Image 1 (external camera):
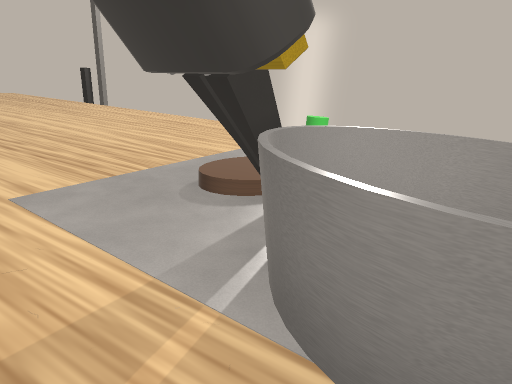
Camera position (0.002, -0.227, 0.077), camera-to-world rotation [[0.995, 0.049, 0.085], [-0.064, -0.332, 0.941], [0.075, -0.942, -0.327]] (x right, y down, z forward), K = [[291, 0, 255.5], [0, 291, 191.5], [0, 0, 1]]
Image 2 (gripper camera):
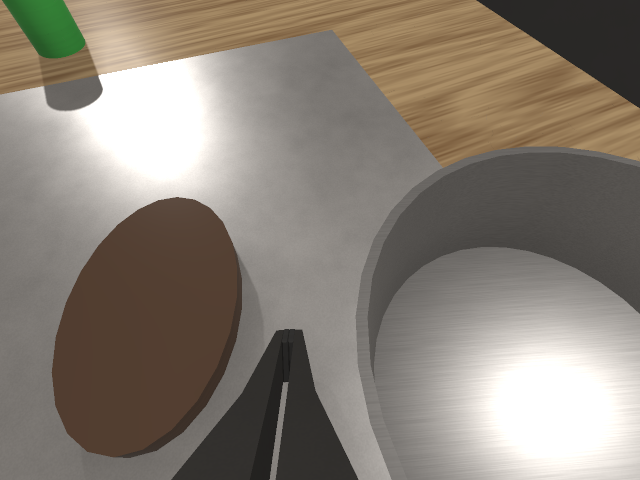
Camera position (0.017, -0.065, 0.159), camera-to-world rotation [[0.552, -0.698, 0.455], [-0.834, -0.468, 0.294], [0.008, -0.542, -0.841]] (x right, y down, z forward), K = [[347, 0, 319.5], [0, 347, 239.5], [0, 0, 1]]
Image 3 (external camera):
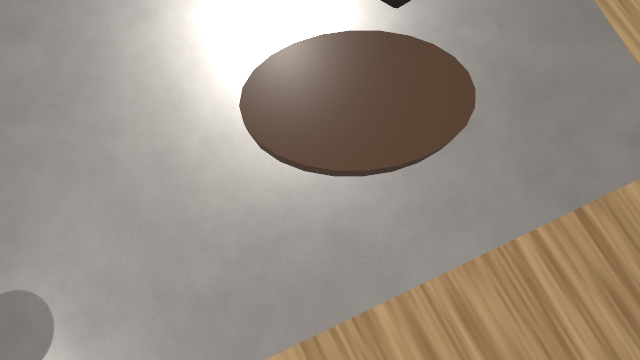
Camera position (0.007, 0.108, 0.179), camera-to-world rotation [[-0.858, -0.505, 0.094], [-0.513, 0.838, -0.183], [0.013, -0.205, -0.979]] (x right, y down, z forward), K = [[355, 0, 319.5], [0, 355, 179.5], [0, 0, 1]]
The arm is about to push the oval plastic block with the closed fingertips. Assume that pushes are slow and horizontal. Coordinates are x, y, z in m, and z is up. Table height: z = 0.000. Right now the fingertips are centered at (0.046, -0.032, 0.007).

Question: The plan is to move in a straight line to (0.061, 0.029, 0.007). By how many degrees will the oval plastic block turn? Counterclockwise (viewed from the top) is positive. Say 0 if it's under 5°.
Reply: 21
